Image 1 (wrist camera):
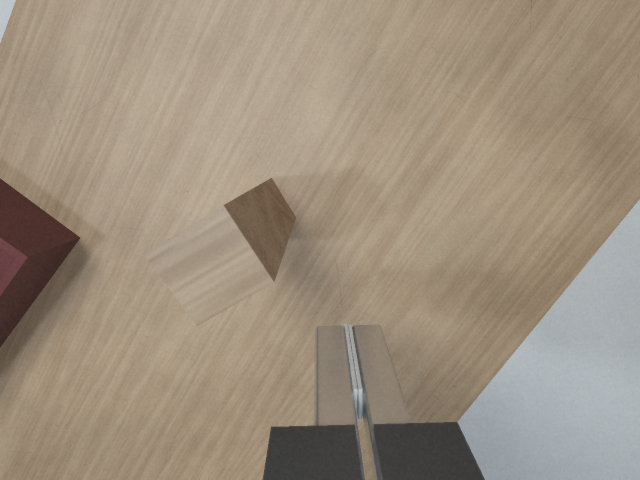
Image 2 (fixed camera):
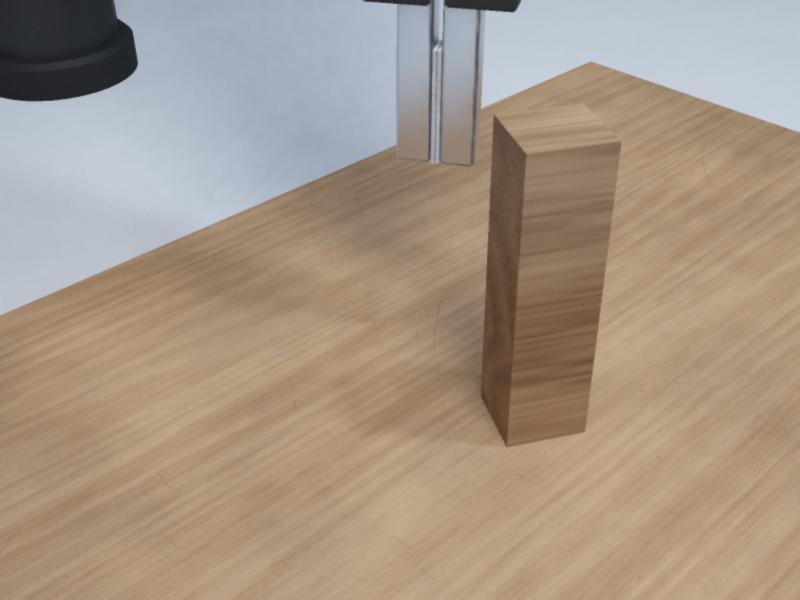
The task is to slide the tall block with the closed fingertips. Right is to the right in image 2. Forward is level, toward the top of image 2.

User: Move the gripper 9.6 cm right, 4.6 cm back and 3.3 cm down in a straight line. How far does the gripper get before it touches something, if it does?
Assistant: All the way
